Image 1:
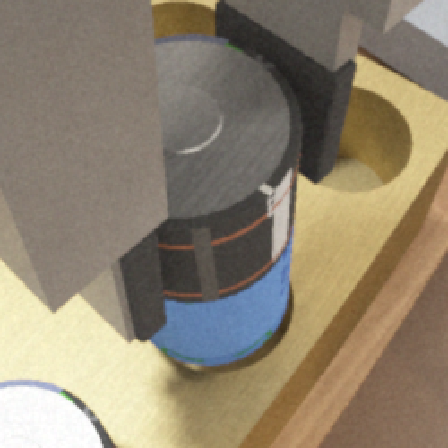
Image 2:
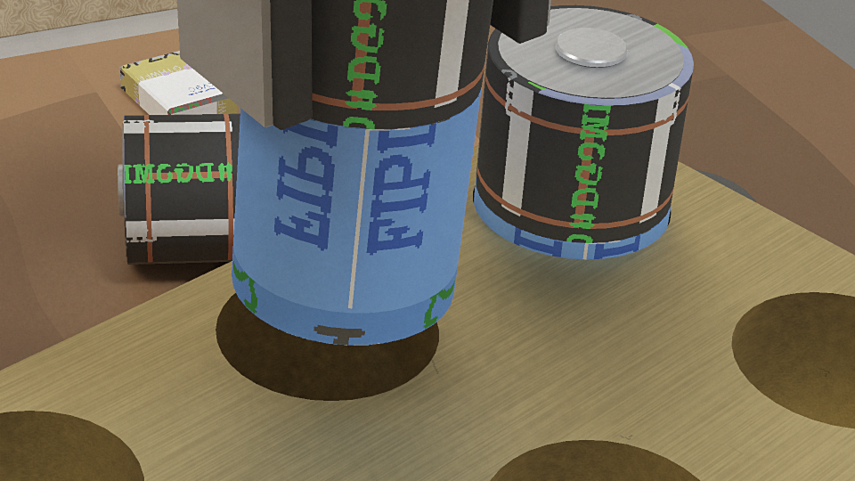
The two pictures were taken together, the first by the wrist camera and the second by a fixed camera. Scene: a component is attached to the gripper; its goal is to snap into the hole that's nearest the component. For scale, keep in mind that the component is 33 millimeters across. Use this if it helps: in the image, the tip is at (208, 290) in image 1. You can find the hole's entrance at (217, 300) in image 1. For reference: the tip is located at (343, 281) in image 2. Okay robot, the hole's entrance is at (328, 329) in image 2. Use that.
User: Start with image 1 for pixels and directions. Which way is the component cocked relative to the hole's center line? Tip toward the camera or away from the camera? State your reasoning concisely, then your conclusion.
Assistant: If it were straight, the component would be seen about 25° from end-on
It's seen about 22° from end-on
Its tail end leans 25 - 22 = 3° toward the camera, so its tip points away from the camera
Answer: Away
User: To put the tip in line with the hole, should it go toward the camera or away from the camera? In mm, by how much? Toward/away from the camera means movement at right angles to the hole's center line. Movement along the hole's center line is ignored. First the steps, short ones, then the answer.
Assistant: Image 1: tip at (208, 290), hole at (217, 300)
Image 2: tip at (343, 281), hole at (328, 329)
Let g be the gap along the axis, d the offset away from image 1's camera, and s the offset to the right in image 1
s ≈ -1.8 mm
In image 1 it looks 2.2 mm out along the axis: 0.4 g + 0.91 d + 0.01 s = 2.2
In image 2 it looks 7.1 mm out along the axis: 0.8 g - 0.6 d + 0.08 s = 7.1
Solving: g = 8.2 mm, d = -1.2 mm
Answer: 1.2 mm away
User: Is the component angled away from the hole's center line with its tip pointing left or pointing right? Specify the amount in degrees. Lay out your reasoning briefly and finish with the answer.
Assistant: Tip at (208, 290)
50 mm back along its center line: (188, 164)
If it were straight, that would be at (200, 151)
The difference has a component of 12.5 px left
At about 6.64 px/mm, that's 12.5 / 6.64 = 1.9 mm
Its tail end leans asin(1.9 / 50) = 2° that way, so its tip points right
Answer: 2 degrees right
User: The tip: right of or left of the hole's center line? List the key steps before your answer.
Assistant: Tip at (208, 290), hole at (217, 300)
Gap along the axis ≈ 8.3 mm
Pushed straight in, it lands at (209, 305)
Its miss has a component of 8.4 px left
Scale that way ≈ 4.57 px/mm
Offset = 8.4 / 4.57 = 1.8 mm
Answer: Left
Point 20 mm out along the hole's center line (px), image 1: (216, 259)
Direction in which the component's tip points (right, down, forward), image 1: [0.07, 0.49, 0.87]
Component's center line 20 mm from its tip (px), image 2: (354, 165)
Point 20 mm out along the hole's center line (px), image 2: (332, 219)
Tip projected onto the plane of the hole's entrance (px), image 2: (341, 326)
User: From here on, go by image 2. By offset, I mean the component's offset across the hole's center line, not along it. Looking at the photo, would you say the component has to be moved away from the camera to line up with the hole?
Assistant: No
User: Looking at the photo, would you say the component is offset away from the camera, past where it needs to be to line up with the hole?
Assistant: Yes
